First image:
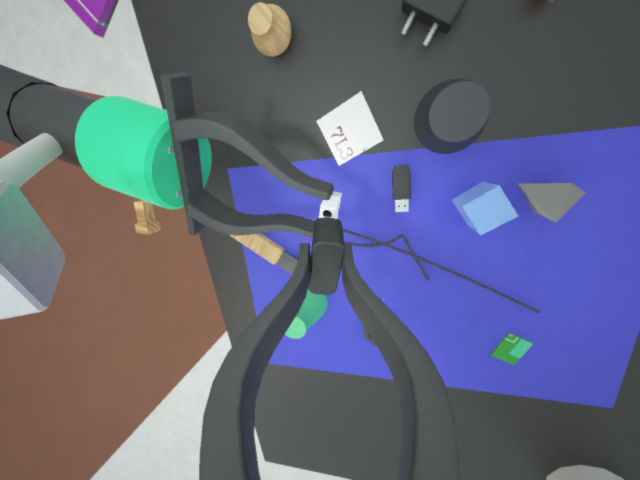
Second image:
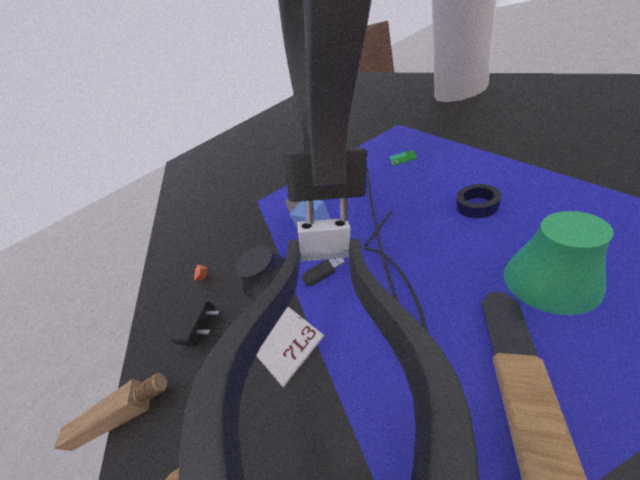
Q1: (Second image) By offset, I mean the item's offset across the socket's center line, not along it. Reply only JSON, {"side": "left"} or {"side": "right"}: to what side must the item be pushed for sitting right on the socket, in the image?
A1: {"side": "left"}
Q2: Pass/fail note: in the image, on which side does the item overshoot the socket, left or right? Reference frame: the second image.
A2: Right
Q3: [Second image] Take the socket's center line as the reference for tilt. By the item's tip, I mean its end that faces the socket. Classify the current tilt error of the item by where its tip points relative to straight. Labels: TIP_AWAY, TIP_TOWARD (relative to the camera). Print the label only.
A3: TIP_TOWARD
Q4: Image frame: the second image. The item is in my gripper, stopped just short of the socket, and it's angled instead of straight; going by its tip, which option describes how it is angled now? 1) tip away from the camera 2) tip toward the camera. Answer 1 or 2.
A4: 2
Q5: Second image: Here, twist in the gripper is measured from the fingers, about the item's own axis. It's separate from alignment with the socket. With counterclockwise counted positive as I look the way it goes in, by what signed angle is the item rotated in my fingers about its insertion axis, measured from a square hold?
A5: -7°
